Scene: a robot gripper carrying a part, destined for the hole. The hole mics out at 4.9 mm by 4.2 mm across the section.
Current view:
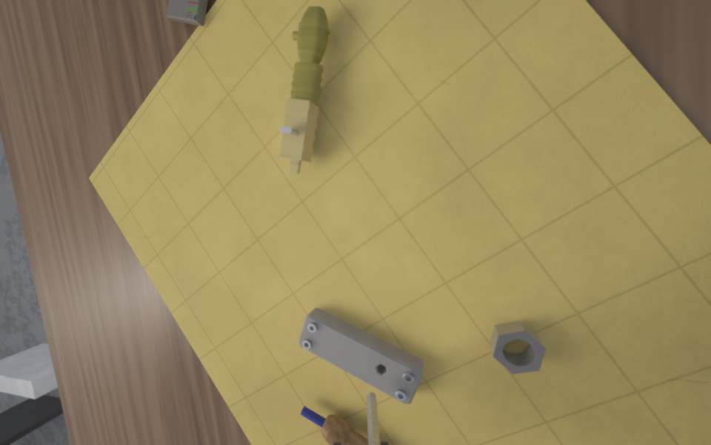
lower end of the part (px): (371, 395)
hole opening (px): (381, 369)
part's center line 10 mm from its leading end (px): (372, 419)
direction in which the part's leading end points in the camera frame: [0.00, -0.36, 0.93]
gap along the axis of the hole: 7.1 mm
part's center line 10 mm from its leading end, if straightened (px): (364, 413)
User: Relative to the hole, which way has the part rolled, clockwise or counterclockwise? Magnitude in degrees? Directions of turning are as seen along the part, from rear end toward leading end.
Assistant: Can't tell exactly from this view: probably between 14 deg clockwise and 14 deg counterclockwise. A closer look or another angle would help.
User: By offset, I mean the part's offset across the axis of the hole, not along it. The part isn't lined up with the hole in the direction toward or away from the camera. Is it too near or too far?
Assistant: Too far
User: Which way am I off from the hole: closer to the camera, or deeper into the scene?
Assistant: Deeper into the scene.
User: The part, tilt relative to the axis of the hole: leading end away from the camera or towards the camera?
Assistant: towards
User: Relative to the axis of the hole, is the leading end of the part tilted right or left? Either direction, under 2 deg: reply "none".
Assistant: left
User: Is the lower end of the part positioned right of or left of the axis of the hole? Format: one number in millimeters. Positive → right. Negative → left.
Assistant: -0.7
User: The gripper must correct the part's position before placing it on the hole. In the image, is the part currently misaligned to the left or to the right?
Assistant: To the left
